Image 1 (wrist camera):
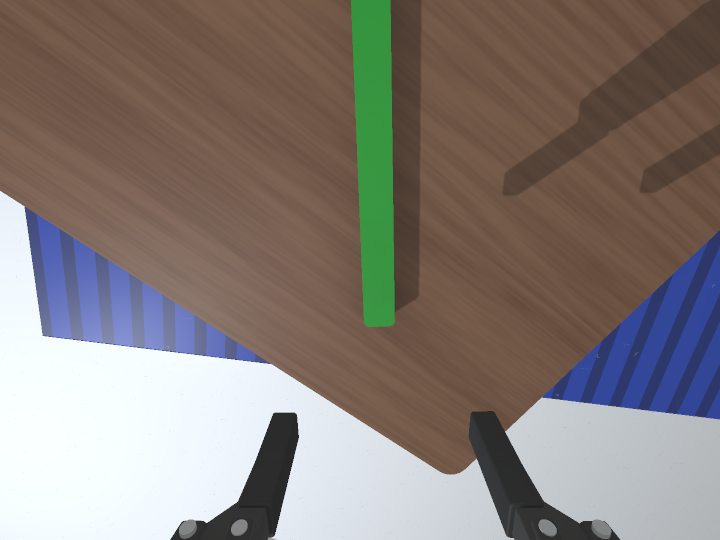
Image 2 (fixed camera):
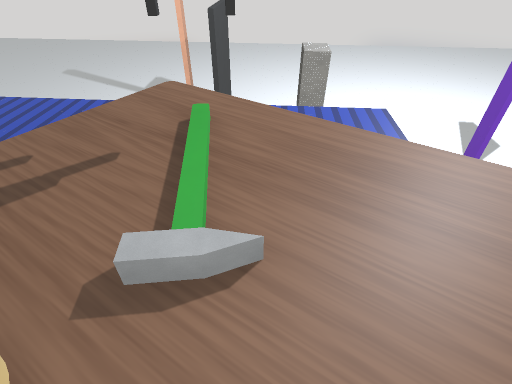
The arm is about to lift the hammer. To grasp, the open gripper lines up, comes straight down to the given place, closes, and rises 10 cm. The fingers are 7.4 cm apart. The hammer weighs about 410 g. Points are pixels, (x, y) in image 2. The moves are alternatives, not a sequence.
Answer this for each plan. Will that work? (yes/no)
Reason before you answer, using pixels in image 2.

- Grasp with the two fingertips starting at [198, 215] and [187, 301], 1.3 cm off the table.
Way in: a finger hits the hammer at [189, 203].
Answer: no

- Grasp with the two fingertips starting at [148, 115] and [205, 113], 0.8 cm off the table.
Way in: a finger hits the hammer at [209, 105].
Answer: no
